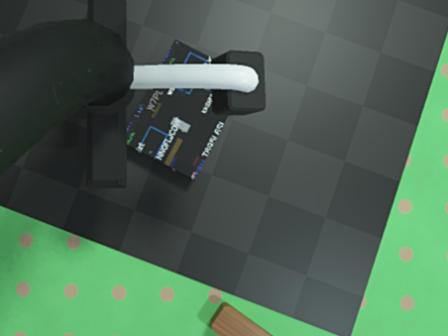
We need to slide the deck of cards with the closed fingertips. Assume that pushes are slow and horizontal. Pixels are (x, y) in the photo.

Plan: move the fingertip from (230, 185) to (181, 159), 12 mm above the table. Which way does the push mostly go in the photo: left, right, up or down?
left

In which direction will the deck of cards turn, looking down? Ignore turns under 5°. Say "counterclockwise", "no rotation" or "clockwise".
clockwise
